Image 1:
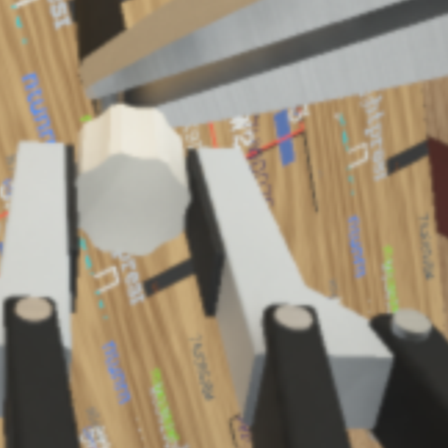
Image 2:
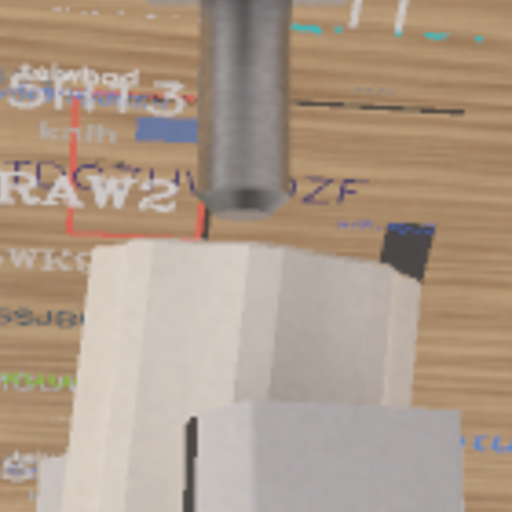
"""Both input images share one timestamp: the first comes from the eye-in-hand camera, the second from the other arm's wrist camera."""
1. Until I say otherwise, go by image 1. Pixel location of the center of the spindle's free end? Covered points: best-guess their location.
(116, 141)

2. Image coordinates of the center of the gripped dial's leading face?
(128, 152)

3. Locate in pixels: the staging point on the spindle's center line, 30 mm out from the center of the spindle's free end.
(128, 233)

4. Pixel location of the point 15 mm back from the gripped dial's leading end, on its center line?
(129, 190)

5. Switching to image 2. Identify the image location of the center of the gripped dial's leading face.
(256, 264)

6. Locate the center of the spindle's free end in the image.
(242, 215)

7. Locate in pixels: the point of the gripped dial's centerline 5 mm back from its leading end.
(248, 346)

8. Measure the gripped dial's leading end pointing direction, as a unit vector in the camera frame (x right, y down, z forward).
[0.09, -0.97, 0.23]

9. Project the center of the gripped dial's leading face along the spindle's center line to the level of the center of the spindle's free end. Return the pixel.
(257, 209)

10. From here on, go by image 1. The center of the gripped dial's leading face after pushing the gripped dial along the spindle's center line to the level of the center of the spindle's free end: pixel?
(127, 142)

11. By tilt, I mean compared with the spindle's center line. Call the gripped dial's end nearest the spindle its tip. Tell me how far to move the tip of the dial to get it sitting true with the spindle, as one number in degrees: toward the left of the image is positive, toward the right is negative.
3°

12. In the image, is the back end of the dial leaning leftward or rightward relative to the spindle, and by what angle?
Leftward, 3°

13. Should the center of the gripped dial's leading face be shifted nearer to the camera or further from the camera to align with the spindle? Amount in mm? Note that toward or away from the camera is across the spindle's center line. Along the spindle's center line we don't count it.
1 mm nearer

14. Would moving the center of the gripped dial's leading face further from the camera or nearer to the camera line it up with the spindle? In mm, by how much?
1 mm nearer

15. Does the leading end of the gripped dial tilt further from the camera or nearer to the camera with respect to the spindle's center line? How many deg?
5° further

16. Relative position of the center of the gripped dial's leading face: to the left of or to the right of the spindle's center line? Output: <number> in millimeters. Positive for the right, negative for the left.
2

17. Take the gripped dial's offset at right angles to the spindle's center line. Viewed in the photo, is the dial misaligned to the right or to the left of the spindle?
Right

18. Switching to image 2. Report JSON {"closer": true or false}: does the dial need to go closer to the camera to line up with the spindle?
{"closer": false}
